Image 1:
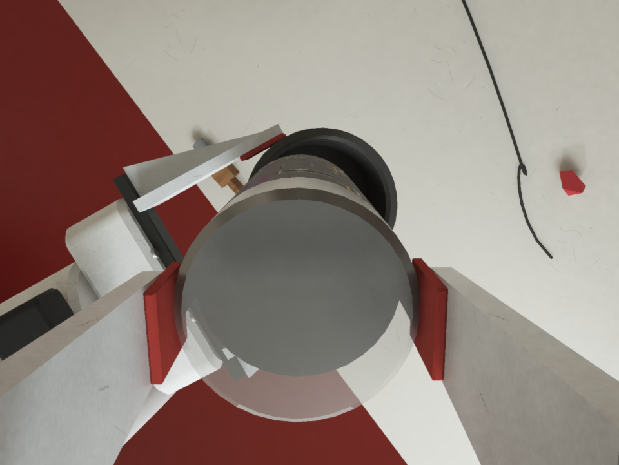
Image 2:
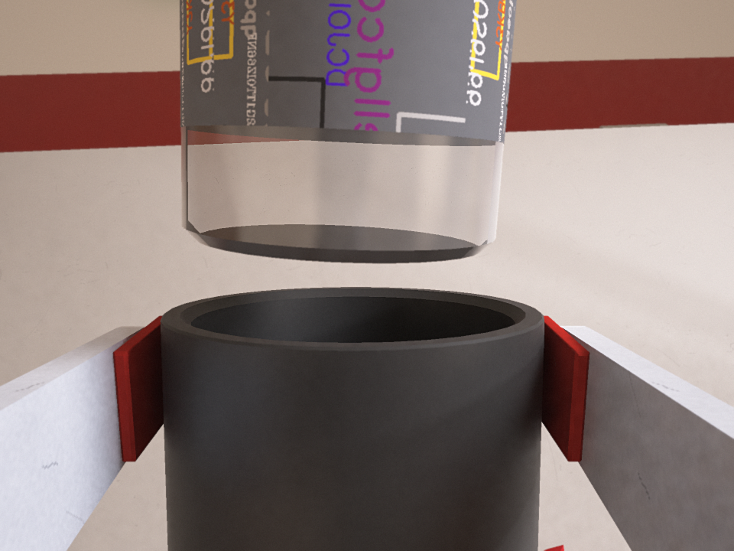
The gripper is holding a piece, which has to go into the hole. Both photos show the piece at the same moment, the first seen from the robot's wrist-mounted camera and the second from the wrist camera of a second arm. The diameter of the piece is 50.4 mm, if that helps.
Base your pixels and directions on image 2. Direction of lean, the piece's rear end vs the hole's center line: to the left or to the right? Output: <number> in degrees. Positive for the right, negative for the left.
3
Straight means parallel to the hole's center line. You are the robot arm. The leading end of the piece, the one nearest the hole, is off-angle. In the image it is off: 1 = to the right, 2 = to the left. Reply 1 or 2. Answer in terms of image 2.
2
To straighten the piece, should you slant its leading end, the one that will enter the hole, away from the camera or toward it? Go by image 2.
toward
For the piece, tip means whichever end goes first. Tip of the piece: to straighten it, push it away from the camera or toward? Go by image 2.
Toward
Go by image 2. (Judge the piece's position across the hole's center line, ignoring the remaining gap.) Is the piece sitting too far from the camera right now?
No
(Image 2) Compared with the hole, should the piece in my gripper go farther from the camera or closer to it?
It should go farther from the camera.
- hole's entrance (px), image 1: (321, 206)
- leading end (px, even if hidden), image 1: (300, 215)
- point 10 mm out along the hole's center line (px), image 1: (323, 208)
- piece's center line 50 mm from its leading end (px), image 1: (299, 243)
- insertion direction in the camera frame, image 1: [-0.06, -0.13, 0.99]
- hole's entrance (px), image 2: (353, 308)
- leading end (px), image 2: (340, 239)
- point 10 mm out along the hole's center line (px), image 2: (353, 253)
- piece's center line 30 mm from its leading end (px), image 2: (347, 50)
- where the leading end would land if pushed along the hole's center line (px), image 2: (340, 317)
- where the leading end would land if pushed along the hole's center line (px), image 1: (299, 213)
